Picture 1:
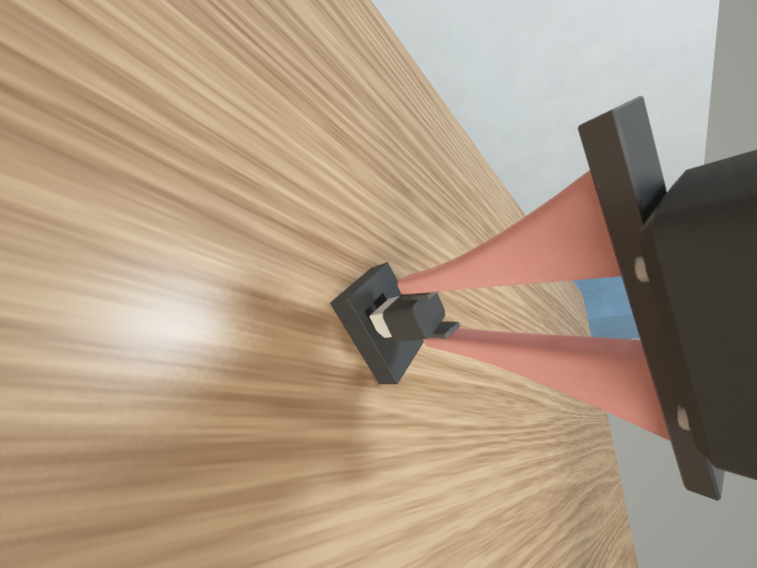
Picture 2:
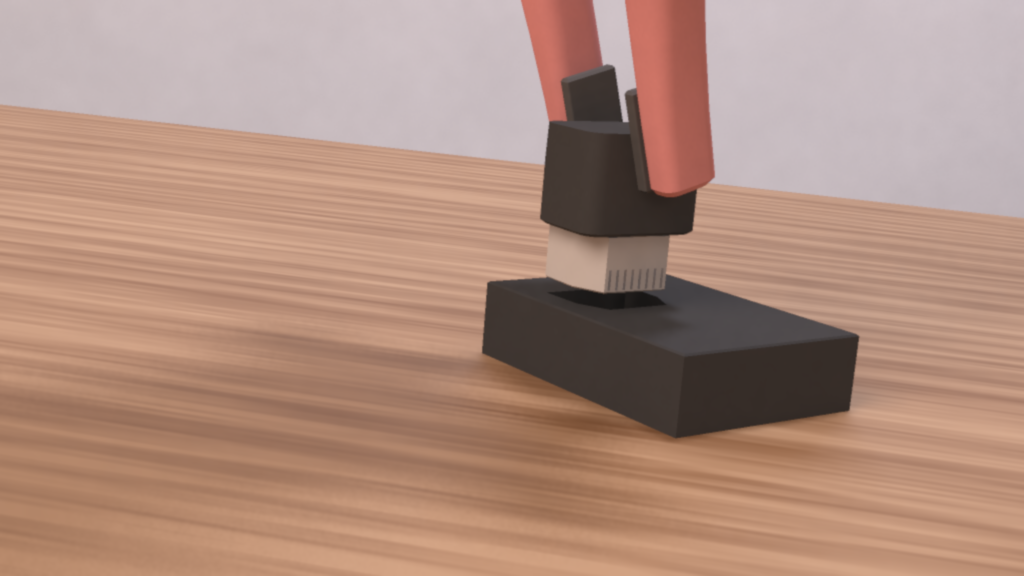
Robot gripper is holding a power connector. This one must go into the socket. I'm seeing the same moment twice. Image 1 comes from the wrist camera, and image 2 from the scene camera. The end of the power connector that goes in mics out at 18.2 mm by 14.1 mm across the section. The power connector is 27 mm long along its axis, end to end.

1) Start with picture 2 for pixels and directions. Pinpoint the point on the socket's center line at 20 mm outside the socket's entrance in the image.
(623, 186)
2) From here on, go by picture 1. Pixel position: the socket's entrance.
(380, 313)
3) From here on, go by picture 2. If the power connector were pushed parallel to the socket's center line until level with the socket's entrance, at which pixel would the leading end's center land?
(608, 302)
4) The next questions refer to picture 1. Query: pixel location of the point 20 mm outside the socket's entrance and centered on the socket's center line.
(411, 307)
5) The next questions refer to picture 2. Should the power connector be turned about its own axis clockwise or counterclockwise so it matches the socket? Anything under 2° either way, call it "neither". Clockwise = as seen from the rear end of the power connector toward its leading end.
counterclockwise
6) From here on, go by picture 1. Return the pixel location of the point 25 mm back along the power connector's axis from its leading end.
(426, 311)
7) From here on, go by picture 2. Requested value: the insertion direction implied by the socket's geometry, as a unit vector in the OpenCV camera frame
[-0.08, 0.97, 0.21]
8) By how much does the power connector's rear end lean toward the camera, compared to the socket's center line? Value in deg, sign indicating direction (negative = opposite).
0.0
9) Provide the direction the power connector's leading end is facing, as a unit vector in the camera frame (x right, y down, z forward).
[-0.08, 0.97, 0.21]
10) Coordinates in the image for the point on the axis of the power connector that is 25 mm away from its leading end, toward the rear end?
(624, 140)
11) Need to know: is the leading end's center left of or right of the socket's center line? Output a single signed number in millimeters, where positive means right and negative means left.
-1
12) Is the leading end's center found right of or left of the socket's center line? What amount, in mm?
left, 1 mm
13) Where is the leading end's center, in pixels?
(610, 283)
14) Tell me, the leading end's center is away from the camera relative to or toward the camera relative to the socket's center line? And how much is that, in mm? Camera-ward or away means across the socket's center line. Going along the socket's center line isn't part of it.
toward, 4 mm
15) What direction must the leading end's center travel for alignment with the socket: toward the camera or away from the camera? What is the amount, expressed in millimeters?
away, 4 mm
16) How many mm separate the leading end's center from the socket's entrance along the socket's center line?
3 mm
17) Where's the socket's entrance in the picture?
(612, 298)
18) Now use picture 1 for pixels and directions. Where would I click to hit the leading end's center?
(384, 319)
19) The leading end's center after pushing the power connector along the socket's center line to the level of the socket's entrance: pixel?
(380, 319)
